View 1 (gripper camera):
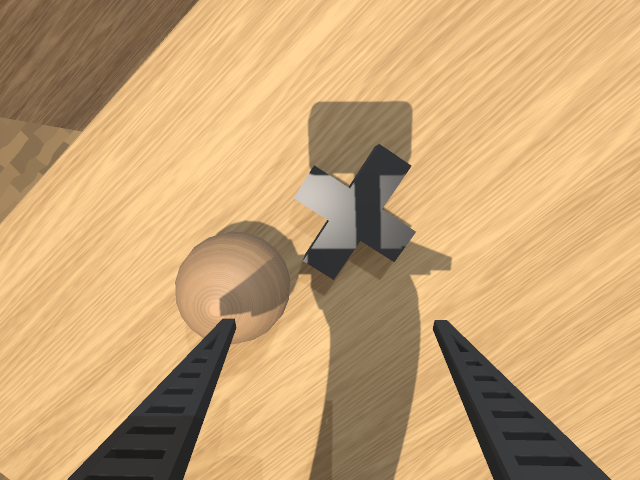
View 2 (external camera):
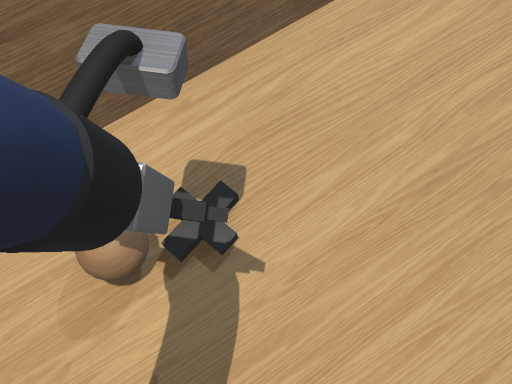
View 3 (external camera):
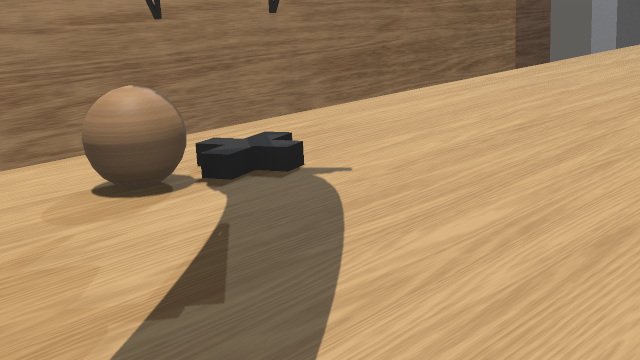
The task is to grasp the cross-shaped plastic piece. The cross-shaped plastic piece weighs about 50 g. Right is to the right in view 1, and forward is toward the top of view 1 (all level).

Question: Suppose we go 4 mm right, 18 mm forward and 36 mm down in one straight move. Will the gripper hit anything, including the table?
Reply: No.
